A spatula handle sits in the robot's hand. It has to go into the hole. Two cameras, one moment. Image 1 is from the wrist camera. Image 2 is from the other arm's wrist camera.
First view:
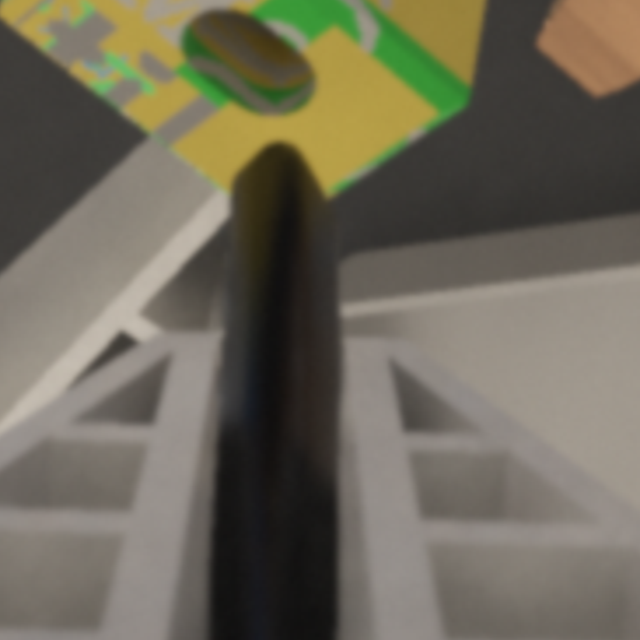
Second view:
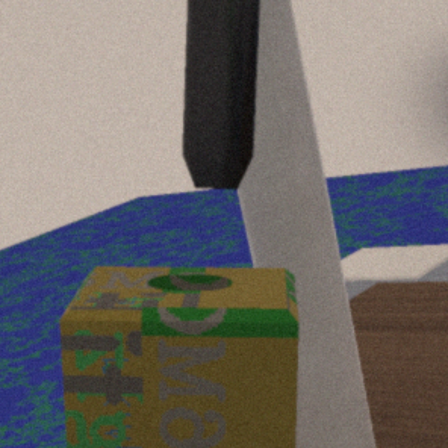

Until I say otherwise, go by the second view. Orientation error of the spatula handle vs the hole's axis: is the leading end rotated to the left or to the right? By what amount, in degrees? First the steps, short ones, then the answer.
Leading end at [216, 188]
10 mm back along its center line: [219, 104]
If it were straight, that would be at [216, 104]
The difference has a component of 3.6 px to the right
At about 8.38 px/mm, that's 3.6 / 8.38 = 0.4 mm
Its rear end leans asin(0.4 / 10) = 2° that way, so its leading end points to the left
Answer: Left, 2°
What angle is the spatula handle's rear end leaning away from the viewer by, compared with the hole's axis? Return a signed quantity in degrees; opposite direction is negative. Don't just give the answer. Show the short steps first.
If it were straight, the spatula handle would be seen about 79° from end-on
It's seen about 90° from end-on
Its rear end leans 90 - 79 = 11° away from the viewer, so its leading end points toward the viewer
Answer: 11
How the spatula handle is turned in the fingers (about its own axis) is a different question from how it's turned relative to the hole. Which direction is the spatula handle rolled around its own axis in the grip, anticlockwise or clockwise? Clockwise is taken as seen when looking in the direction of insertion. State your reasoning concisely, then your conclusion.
Across its leading end, its midline runs from [196, 188] to [236, 189]
Square in the fingers, that would run from [202, 188] to [230, 189]
So it's rolled about 26° anticlockwise
Answer: Anticlockwise
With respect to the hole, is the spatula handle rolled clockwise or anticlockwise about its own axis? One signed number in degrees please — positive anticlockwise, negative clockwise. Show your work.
Across its leading end, its midline runs from [196, 188] to [236, 189]
Matched to the hole, that would run from [194, 188] to [238, 189]
So it's rolled about 22° clockwise
Answer: -22
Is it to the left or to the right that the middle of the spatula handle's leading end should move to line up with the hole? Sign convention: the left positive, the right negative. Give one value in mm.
3.2
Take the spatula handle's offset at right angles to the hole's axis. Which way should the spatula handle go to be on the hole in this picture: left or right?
left
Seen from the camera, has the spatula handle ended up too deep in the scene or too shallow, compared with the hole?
Too deep
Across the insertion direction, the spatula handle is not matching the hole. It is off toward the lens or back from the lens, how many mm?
Back from the lens, 3.1 mm.
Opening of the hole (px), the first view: [248, 63]
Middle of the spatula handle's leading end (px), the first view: [286, 173]
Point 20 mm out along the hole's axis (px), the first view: [191, 267]
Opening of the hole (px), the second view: [190, 282]
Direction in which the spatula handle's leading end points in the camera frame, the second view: [-0.03, 0.99, 0.16]
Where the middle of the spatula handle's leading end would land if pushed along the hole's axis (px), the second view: [216, 275]
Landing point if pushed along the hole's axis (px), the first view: [312, 66]
